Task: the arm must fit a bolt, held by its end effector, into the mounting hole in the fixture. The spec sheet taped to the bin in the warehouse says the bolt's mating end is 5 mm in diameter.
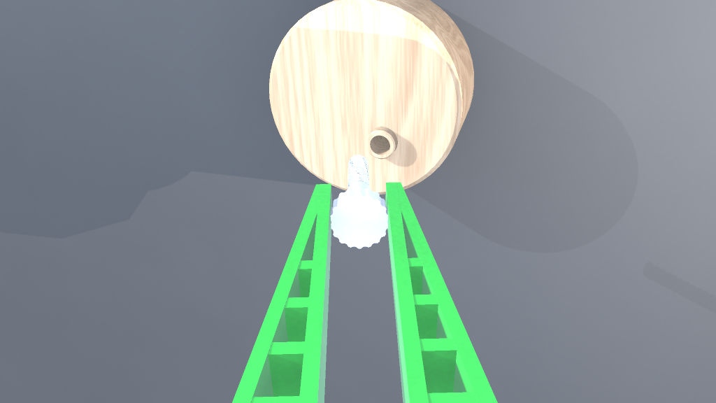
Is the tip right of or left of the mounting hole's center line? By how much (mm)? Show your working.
Tip at (358, 163), mounting hole at (380, 145)
Gap along the axis ≈ 12.1 mm
Pushed straight in, it lands at (371, 146)
Its miss has a component of 9.0 px left
Scale that way ≈ 3.61 px/mm
Offset = 9.0 / 3.61 = 2.5 mm
Answer: Left, 2.5 mm
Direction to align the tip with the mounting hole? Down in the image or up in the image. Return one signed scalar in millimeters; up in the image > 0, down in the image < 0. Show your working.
Tip at (358, 163), mounting hole at (380, 145)
Gap along the axis ≈ 12.1 mm
Pushed straight in, it lands at (371, 146)
Its miss has a component of 2.6 px down in the image
Scale that way ≈ 3.48 px/mm
Offset = 2.6 / 3.48 = 0.7 mm
Answer: +0.7
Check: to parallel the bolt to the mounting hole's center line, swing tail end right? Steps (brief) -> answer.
Tip at (358, 163)
30 mm back along its center line: (359, 212)
If it were straight, that would be at (316, 217)
The difference has a component of 40.8 px right
At about 4.6 px/mm, that's 40.8 / 4.6 = 8.9 mm
Its tail end leans asin(8.9 / 30) = 17° that way, so its tip points left
Answer: No
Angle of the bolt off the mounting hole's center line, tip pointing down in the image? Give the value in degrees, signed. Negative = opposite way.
+3
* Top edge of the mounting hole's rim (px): (380, 135)
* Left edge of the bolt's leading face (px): (348, 163)
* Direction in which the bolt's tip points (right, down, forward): [-0.01, -0.39, 0.92]
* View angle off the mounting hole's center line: 26°
